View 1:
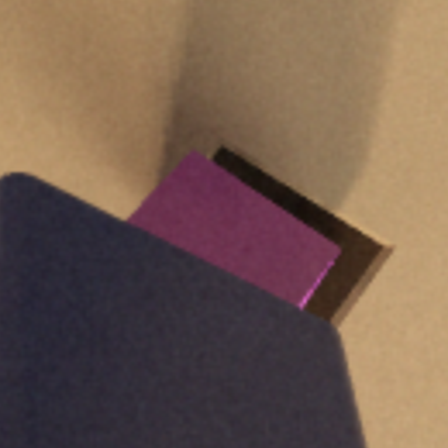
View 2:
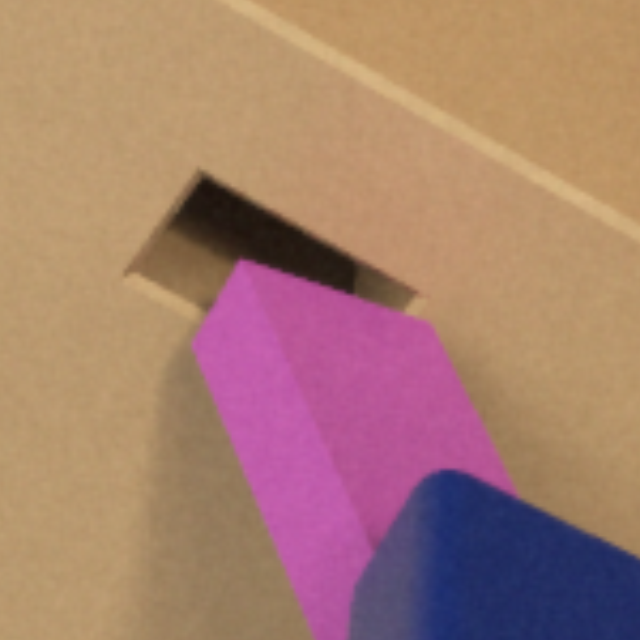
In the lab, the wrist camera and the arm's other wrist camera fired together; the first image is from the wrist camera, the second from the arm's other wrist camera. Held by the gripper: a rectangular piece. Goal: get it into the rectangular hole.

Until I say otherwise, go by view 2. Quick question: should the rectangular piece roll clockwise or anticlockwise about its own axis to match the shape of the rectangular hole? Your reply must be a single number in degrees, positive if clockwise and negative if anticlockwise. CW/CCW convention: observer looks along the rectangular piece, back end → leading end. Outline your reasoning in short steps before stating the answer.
Across its leading end, its midline runs from (287, 375) to (337, 290)
Matched to the rectangular hole, that would run from (284, 375) to (339, 291)
So it's rolled about 3° anticlockwise
Final answer: 3

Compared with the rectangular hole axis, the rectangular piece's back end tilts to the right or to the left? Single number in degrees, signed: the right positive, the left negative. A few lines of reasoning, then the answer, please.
Leading end at (311, 333)
10 mm back along its center line: (378, 476)
If it were straight, that would be at (297, 473)
The difference has a component of 80.5 px to the right
At about 26.62 px/mm, that's 80.5 / 26.62 = 3.0 mm
Its back end leans asin(3.0 / 10) = 17° that way, so its leading end points to the left
Final answer: 17

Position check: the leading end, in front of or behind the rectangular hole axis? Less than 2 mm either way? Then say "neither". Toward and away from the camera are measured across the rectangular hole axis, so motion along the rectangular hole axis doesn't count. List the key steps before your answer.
View 2: leading end at (311, 333), rectangular hole at (274, 289)
View 1: leading end at (245, 231), rectangular hole at (274, 239)
Let g be the gap along the axis, d the offset away from view 2's camera, and s the offset to the right in view 2
s ≈ 1.7 mm
In view 2 it looks 1.6 mm out along the axis: 0.52 g + 0.85 d - 0.01 s = 1.6
In view 1 it looks -0.7 mm out along the axis: 0.35 g - 0.89 d - 0.29 s = -0.7
Solving: g = 1.7 mm, d = 0.9 mm
Final answer: neither
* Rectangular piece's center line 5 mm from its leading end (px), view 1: (220, 261)
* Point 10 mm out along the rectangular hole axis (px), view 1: (288, 312)
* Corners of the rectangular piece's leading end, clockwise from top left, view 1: (193, 149), (341, 248), (298, 314), (151, 215)
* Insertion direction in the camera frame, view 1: [-0.01, -0.27, 0.96]
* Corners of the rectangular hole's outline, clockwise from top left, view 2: (201, 181), (415, 300), (344, 394), (133, 277)
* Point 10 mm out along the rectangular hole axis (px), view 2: (258, 426)
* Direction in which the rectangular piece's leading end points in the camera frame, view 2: [-0.29, -0.51, 0.81]
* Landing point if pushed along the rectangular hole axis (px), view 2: (314, 311)
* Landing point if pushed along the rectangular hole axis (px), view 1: (243, 220)
